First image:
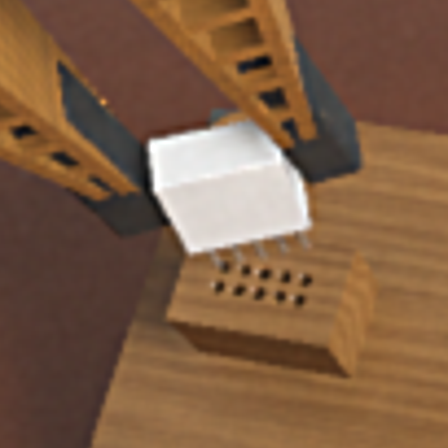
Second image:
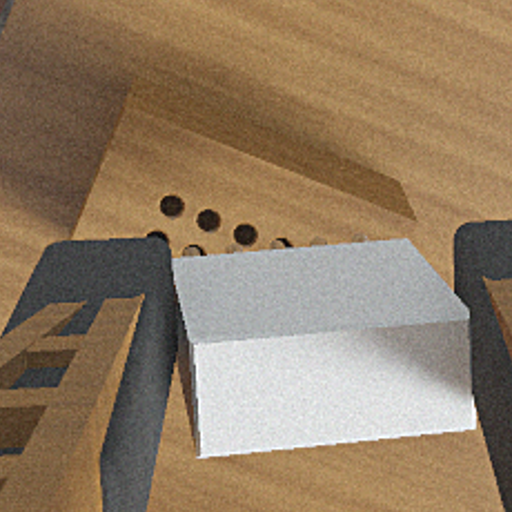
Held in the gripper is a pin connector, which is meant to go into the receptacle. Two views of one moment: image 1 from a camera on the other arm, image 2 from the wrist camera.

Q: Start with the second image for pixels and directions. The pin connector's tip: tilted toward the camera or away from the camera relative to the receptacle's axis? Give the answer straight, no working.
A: Away
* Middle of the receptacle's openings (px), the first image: (260,283)
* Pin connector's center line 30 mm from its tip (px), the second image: (333,382)
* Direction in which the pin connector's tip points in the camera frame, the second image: [-0.17, -0.19, 0.97]

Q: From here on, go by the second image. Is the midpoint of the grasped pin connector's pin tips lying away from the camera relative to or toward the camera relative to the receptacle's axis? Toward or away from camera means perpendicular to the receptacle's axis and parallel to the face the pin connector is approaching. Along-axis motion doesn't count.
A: Toward

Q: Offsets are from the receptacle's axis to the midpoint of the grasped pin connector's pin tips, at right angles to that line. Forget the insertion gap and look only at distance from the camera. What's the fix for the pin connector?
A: Move it away from the camera.

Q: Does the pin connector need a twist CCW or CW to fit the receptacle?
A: It needs a 25.6° twist CW.
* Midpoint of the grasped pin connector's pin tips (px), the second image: (277,268)
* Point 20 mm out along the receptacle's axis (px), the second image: (239,324)
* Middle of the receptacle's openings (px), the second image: (236,252)
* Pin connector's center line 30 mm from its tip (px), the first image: (215,154)
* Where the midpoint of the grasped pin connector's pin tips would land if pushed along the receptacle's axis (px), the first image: (279,270)
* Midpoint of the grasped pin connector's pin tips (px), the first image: (260,245)
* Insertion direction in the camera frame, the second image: [-0.08, -0.23, 0.97]
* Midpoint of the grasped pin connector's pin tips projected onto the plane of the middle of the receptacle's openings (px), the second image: (273,234)

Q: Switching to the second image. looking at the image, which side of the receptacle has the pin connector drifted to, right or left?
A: right

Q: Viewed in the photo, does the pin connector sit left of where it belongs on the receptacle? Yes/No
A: No

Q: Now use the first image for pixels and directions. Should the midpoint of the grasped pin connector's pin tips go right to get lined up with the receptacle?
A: No
